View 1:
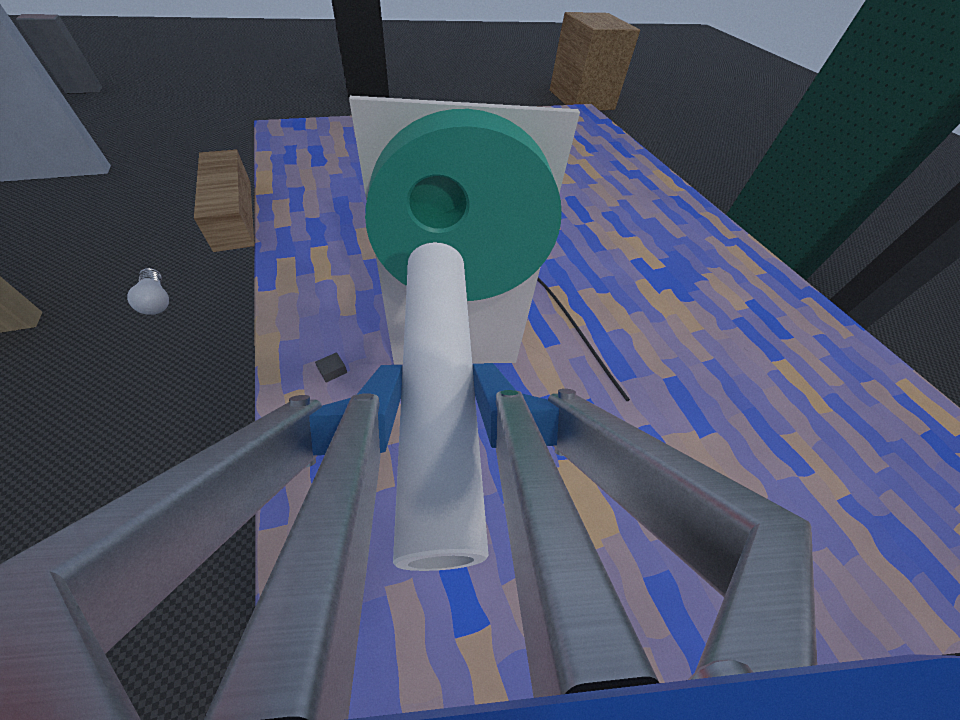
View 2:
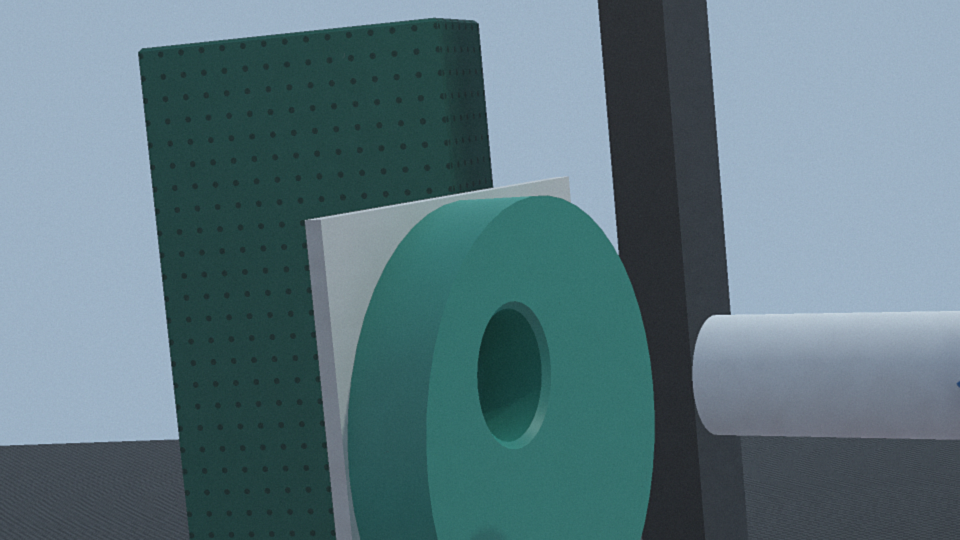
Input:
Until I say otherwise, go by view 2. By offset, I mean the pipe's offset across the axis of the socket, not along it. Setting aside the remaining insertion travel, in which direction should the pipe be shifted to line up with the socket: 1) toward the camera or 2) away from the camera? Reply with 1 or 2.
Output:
2
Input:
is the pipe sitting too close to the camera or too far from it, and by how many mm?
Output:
too close to the camera, 2 mm
